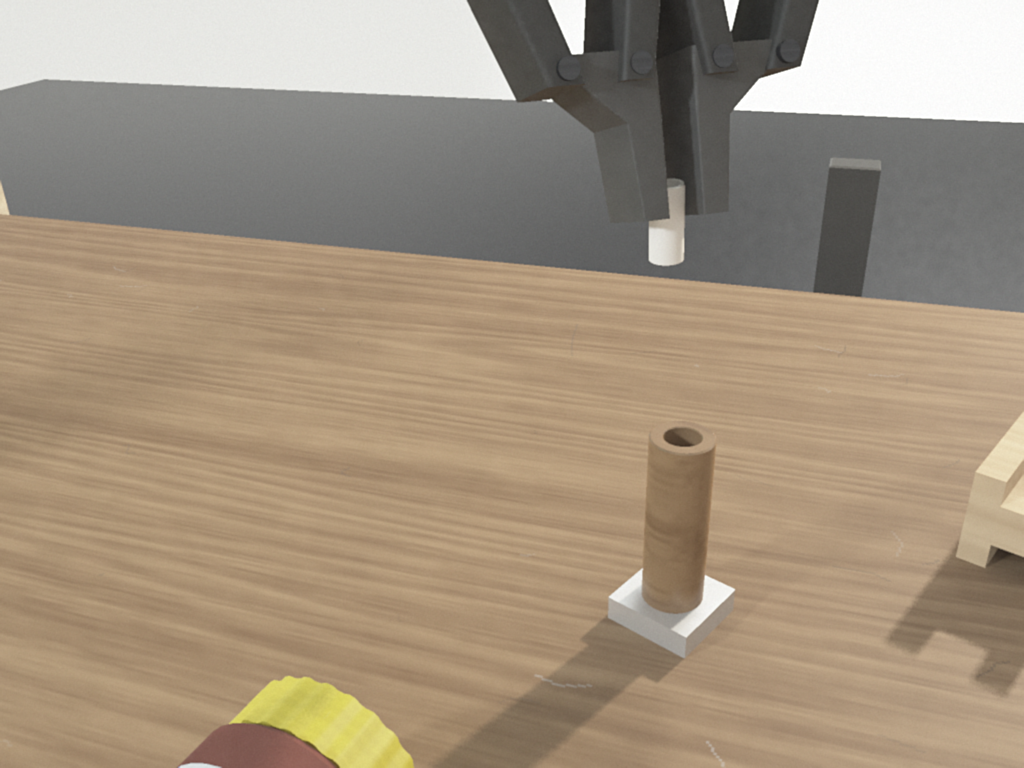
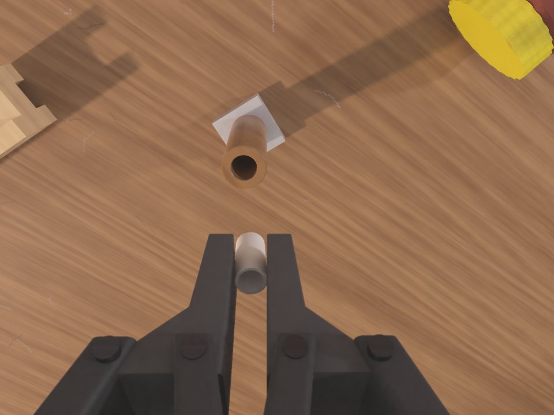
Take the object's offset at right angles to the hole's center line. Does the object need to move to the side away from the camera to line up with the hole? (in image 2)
No
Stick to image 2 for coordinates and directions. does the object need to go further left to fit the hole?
yes
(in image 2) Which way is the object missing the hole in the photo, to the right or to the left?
It's missing it to the right.
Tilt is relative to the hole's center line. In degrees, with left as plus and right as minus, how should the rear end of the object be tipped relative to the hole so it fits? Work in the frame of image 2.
+2°
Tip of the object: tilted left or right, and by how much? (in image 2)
Left by 2°
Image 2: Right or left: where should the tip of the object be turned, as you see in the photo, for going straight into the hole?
right
